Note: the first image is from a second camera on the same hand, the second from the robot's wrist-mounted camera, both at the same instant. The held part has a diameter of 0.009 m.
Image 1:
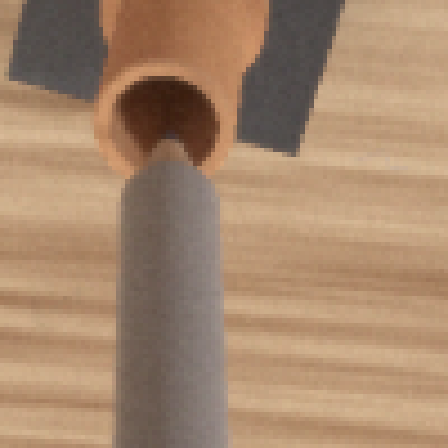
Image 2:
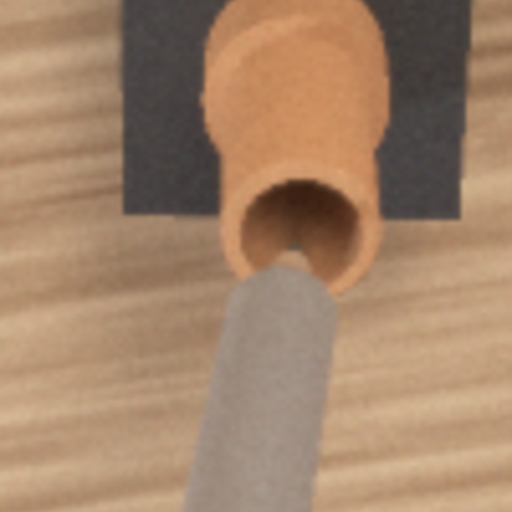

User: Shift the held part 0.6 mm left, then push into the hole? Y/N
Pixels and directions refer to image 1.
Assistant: No. Tilt the held part's back end 4.8 degrees left and 2.5 degrees towards the camera, pivoting on its leading end. Then make that move, and push it straight in.
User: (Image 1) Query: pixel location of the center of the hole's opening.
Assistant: (163, 126)
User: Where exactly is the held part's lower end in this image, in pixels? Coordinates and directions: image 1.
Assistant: (168, 135)
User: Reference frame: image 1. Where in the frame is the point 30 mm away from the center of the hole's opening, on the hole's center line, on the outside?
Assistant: (137, 271)
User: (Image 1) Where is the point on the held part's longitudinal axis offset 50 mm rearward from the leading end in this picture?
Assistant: (171, 437)
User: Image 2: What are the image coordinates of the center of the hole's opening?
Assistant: (301, 235)
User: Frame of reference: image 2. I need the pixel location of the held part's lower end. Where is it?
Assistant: (294, 248)
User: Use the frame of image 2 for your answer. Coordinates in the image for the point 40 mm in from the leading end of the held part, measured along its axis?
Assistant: (252, 477)
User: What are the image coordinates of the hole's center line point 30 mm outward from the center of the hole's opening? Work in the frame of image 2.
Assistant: (307, 409)
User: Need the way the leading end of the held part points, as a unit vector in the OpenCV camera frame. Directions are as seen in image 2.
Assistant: [0.09, -0.44, 0.89]
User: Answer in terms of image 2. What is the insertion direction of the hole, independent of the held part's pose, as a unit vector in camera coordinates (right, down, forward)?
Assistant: [0.00, -0.48, 0.88]
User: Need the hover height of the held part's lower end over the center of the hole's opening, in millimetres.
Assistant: 2.2 mm
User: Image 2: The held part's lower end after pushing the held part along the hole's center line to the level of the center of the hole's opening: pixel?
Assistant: (294, 237)
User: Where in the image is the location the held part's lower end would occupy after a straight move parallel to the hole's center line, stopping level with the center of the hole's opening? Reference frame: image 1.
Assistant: (170, 126)
